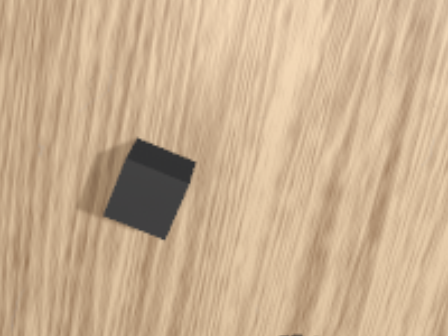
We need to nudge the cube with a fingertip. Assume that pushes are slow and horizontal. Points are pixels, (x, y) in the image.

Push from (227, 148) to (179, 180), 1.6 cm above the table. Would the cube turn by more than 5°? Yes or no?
Yes
